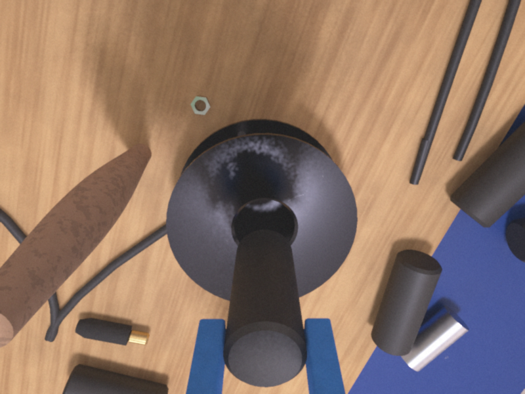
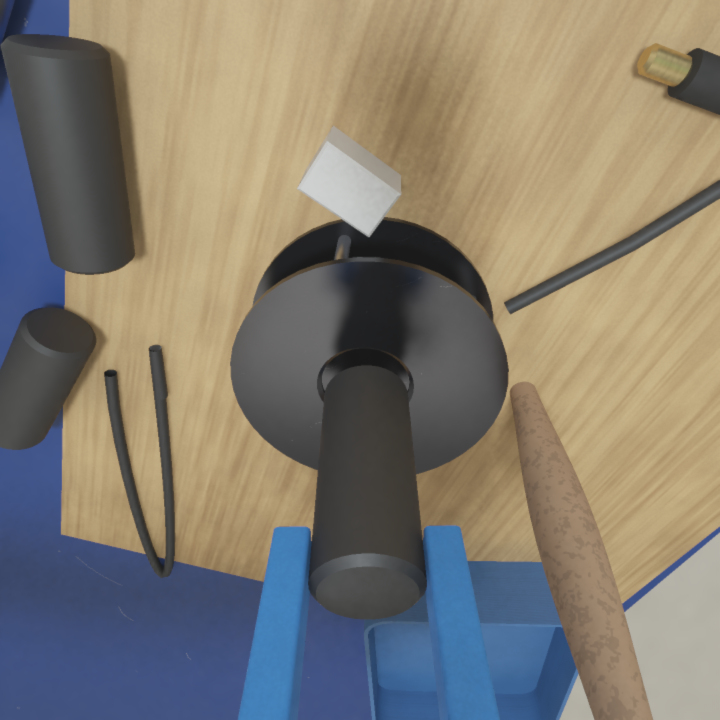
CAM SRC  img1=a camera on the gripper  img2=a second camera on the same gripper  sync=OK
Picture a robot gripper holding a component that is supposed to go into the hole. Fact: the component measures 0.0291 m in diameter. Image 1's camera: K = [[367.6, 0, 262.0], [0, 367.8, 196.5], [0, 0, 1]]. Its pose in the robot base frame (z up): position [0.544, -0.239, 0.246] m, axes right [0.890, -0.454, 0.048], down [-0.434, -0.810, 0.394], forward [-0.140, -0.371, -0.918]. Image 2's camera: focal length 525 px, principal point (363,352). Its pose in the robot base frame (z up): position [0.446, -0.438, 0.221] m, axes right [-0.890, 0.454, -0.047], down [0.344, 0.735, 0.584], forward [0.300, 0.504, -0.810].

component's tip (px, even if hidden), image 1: (264,252)
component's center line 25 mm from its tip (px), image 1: (264,280)
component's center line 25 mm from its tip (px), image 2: (366,447)
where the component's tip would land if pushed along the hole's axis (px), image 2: (367,371)
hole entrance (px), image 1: (264,228)
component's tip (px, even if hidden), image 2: (366,394)

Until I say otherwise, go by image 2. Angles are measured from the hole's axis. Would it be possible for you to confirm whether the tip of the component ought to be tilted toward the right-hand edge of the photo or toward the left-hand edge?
It ought to be tilted toward the right-hand edge.

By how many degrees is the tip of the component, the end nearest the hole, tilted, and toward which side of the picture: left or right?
2.9° to the left
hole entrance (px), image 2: (365,387)
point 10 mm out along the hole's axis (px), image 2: (363,404)

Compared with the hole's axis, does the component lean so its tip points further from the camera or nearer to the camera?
nearer

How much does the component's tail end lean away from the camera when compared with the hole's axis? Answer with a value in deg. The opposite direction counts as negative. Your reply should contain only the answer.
1.7
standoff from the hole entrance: 12.7 mm

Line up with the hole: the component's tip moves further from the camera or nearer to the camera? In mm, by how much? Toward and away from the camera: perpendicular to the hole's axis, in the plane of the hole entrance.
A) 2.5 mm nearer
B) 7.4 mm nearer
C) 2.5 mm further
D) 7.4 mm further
D

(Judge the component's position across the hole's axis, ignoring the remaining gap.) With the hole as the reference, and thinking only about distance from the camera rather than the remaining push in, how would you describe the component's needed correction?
Further from the camera
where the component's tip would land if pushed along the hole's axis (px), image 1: (263,240)
